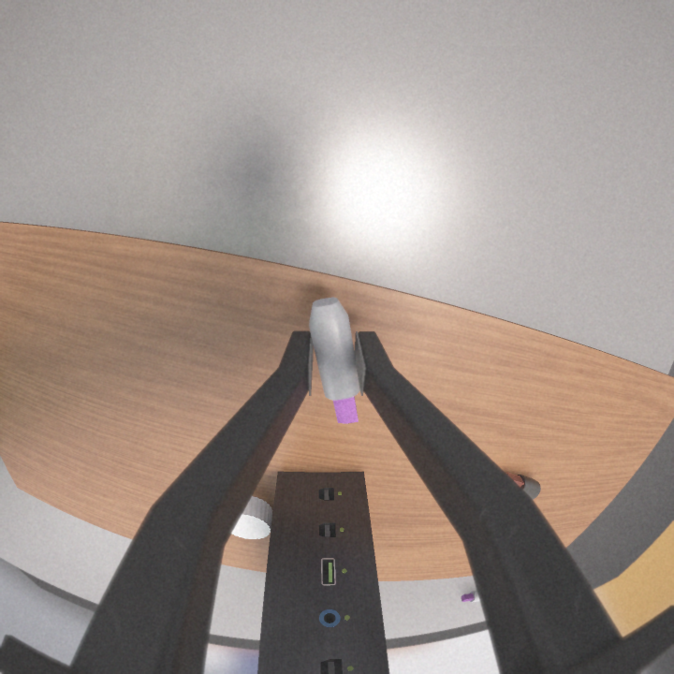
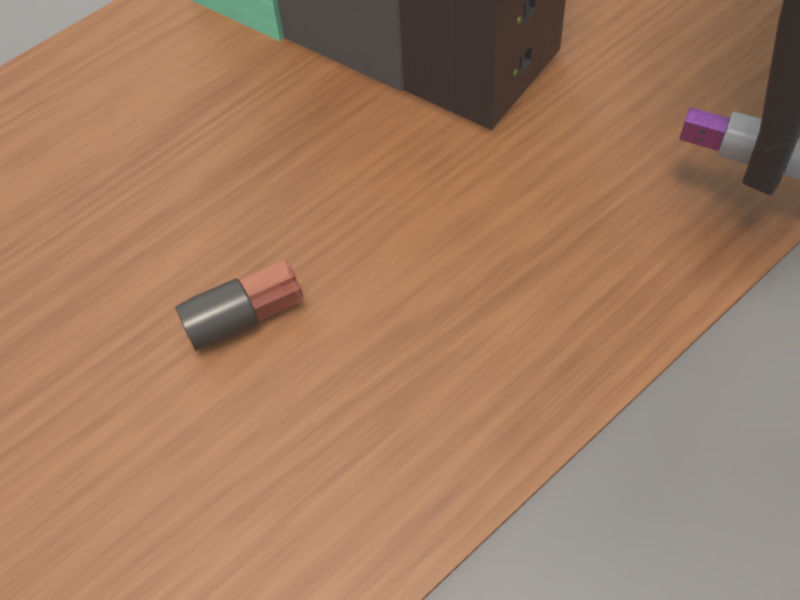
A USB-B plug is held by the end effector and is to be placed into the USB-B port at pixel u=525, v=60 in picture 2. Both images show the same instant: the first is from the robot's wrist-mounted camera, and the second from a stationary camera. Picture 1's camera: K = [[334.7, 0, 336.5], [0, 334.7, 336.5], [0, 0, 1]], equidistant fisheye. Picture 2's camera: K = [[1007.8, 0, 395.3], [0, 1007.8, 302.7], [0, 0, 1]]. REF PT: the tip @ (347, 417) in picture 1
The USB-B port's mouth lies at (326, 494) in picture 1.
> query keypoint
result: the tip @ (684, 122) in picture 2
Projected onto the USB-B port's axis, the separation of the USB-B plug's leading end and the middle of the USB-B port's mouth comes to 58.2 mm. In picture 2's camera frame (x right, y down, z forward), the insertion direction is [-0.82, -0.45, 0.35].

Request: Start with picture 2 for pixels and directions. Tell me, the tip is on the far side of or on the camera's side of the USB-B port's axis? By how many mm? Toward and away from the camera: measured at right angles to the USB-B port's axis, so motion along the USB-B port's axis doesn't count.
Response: camera's side, 12.0 mm

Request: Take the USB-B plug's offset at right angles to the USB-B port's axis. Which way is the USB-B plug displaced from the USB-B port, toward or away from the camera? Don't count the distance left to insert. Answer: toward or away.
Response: toward

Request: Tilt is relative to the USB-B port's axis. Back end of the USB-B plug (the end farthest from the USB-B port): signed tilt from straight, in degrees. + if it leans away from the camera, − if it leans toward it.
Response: 8.8°

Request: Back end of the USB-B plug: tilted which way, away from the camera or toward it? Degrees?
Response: Away from the camera, 8.8°

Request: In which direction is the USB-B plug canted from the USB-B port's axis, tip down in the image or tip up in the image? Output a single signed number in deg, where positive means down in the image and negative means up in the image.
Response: 6.9

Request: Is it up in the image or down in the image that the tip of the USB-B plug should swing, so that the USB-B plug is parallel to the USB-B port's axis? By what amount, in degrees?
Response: up, 6.9°

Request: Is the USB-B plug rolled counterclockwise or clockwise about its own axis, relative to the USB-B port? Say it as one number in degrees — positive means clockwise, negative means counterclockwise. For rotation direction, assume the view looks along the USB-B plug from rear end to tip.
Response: 0.0
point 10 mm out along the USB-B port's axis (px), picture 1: (326, 481)
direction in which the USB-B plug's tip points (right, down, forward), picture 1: [0.17, 0.90, 0.40]
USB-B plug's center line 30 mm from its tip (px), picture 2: (786, 151)
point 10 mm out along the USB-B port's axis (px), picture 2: (552, 71)
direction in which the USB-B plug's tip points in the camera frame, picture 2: [-0.92, -0.32, 0.24]
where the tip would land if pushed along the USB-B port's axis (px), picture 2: (515, 50)
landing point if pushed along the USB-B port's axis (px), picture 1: (342, 509)
